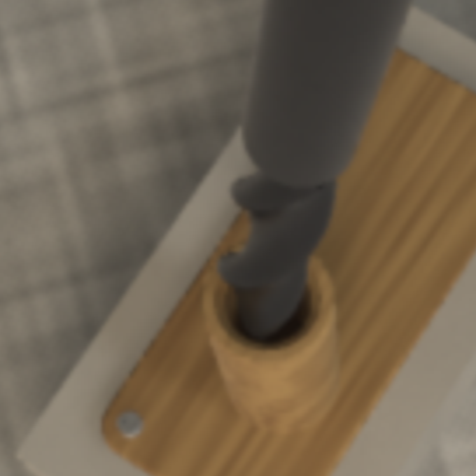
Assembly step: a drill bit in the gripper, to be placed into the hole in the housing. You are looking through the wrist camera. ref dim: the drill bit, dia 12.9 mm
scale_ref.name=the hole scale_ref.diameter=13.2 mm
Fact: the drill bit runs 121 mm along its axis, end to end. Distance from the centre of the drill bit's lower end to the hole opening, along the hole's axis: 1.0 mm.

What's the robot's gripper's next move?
Tilt the drill bit's top 7 degrees to the left and 4 degrees away from the viewer, pivoting on its lower end. Shift the drill bit 2 mm to the right. Then push it straight in.
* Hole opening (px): [267, 298]
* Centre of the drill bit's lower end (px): [255, 297]
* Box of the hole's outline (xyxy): [223, 256, 311, 341]
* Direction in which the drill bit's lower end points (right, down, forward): [-0.14, 0.15, 0.98]
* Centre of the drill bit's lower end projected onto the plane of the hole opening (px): [255, 299]
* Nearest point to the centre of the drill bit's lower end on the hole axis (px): [267, 296]
